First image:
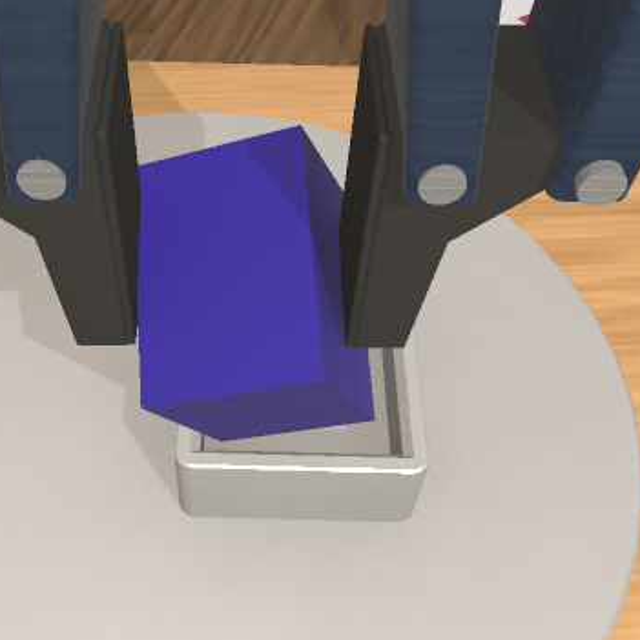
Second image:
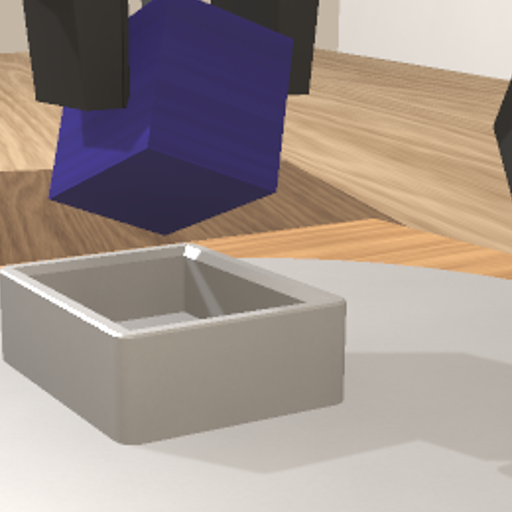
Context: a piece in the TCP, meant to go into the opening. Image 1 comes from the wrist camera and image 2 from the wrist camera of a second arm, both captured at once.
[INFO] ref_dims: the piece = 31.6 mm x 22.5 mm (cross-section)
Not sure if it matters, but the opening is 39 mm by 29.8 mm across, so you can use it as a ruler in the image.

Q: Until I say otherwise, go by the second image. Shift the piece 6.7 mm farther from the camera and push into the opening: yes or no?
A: No. That move goes the wrong way. Tilt the piece's rear end 8 degrees left and 30 degrees closer to the camera, pivoting on its leading end. Move the piece 6.7 mm closer to the camera. Then guide it straight in.
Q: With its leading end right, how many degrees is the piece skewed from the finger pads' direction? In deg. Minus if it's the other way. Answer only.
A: -21
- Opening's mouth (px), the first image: (300, 343)
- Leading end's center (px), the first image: (287, 324)
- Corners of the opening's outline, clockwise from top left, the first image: (212, 252), (386, 257), (404, 450), (199, 444)
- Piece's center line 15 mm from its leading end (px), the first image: (251, 292)
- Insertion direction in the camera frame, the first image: [-0.02, 0.60, 0.80]
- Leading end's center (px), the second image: (157, 196)
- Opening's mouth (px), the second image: (162, 282)
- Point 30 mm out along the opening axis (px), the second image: (160, 83)
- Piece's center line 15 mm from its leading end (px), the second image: (169, 107)
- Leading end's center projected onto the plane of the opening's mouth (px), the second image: (157, 272)
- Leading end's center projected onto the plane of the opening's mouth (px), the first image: (284, 374)
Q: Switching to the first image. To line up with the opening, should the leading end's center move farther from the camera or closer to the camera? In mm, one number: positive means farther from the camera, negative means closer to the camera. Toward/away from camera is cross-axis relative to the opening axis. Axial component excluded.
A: 6.4
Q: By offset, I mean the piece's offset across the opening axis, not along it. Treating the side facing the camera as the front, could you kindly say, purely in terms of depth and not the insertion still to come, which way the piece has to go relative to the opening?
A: Toward the back
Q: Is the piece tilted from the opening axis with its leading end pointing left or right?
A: Right
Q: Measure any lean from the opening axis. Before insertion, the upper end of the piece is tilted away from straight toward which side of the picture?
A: Left
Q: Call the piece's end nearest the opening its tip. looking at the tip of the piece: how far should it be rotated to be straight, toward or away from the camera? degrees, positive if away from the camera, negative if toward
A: -25°
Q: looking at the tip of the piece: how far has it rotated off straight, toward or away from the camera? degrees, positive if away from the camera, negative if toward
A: +25°
